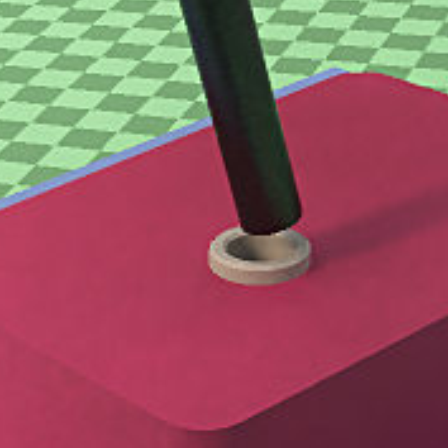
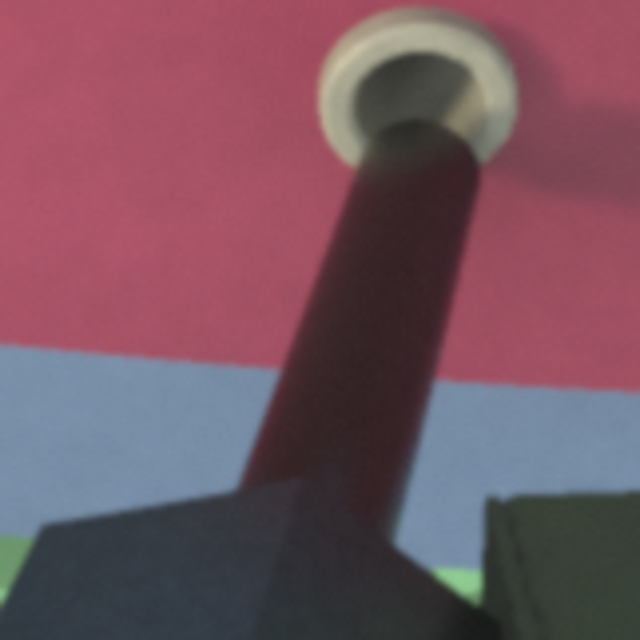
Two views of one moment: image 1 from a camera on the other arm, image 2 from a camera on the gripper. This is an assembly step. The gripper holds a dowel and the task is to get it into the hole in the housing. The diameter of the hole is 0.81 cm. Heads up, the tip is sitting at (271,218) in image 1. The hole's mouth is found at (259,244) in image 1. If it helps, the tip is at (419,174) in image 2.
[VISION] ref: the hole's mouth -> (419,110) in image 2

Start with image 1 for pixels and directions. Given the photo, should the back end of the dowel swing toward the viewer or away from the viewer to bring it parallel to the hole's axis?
away
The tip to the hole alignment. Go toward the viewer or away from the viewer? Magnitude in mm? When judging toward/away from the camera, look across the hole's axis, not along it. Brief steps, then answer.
Image 1: tip at (271,218), hole at (259,244)
Image 2: tip at (419,174), hole at (419,110)
Let g be the gap along the axis, d the offset away from image 1's camera, and s the offset to the right in image 1
s ≈ 1.4 mm
In image 1 it looks 3.1 mm out along the axis: 0.9 g + 0.45 d = 3.1
In image 2 it looks -0.4 mm across the axis (right is positive): 0.86 d + 0.51 s = -0.4
Solving: g = 4.1 mm, d = -1.3 mm
So: away, 1.3 mm
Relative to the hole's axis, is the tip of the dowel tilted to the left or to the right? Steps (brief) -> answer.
Tip at (271,218)
20 mm back along its center line: (231,67)
If it were straight, that would be at (275,56)
The difference has a component of 42.9 px to the left
At about 8.97 px/mm, that's 42.9 / 8.97 = 4.8 mm
Its back end leans asin(4.8 / 20) = 14° that way, so its tip points to the right
So: right
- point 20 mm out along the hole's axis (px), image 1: (262,87)
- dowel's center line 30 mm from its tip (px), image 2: (328,475)
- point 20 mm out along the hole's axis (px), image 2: (443,325)
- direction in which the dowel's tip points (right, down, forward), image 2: [0.20, -0.36, 0.91]
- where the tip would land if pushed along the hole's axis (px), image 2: (415,135)
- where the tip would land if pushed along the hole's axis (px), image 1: (271,249)
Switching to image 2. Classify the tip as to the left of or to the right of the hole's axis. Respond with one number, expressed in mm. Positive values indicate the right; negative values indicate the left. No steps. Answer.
-0.4
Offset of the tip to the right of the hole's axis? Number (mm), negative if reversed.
-0.4
